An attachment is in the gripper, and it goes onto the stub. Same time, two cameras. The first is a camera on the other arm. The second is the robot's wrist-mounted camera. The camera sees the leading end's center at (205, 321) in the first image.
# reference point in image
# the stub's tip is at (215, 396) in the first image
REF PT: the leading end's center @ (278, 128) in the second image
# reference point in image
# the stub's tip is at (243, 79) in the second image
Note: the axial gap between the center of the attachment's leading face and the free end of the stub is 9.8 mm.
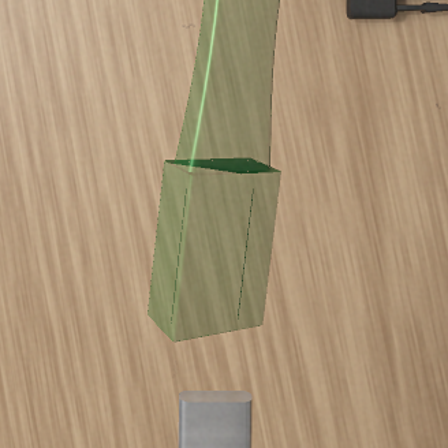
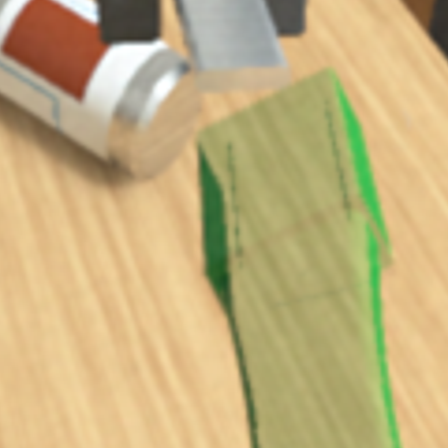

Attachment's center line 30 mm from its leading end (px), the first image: (233, 74)
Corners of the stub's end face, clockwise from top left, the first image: (178, 390), (249, 390), (253, 402), (180, 402)
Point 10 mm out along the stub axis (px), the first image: (216, 316)
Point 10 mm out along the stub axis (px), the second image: (262, 138)
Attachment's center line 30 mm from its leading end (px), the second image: (313, 367)
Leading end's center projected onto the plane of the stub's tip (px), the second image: (258, 71)
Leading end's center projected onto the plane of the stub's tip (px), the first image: (204, 399)

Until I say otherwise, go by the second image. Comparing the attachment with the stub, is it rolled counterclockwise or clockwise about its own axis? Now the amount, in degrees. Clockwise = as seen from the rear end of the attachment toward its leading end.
Counterclockwise, 27°

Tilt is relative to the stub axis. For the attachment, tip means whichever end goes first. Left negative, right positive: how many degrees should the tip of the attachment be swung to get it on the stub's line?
-6°

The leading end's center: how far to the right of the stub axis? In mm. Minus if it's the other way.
1.6

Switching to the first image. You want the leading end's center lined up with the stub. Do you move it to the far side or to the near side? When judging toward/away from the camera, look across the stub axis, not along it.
Far side

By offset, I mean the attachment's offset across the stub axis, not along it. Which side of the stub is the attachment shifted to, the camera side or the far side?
The camera side, 0.9 mm.

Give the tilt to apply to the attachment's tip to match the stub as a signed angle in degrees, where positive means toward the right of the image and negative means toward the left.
+6°

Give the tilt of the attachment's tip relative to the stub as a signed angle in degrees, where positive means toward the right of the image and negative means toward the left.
-6°
